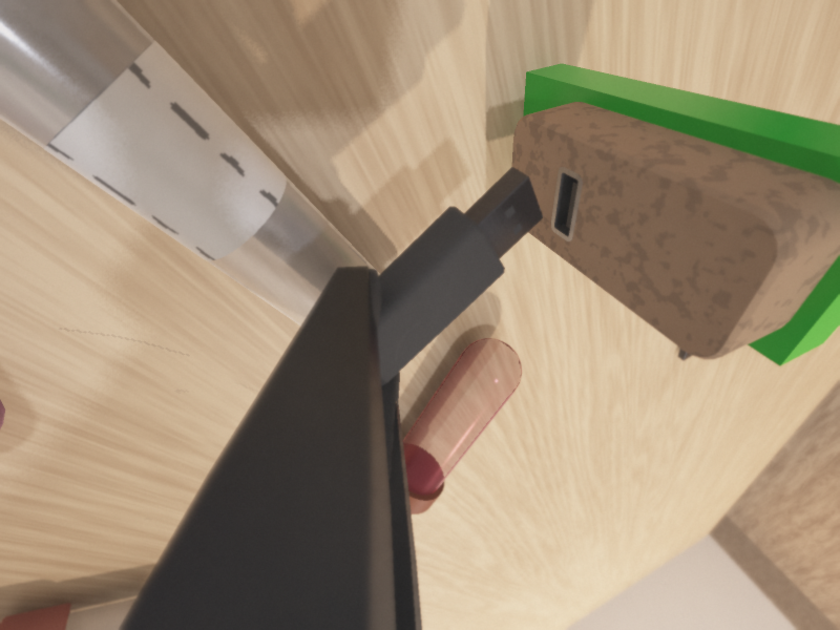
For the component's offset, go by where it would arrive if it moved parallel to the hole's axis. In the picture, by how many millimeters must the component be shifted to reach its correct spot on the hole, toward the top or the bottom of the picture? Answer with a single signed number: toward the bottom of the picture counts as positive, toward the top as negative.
+4.4 mm
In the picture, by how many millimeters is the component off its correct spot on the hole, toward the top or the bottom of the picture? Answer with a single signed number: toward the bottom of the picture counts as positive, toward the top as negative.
-4.4 mm
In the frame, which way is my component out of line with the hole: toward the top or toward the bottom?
top
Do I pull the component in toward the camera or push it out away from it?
Push it out away from the camera, 4.4 mm.
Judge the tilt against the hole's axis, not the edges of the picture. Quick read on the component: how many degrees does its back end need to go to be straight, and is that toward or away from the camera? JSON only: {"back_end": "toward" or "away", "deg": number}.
{"back_end": "toward", "deg": 14}
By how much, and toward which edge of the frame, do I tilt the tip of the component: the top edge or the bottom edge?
26° toward the bottom edge
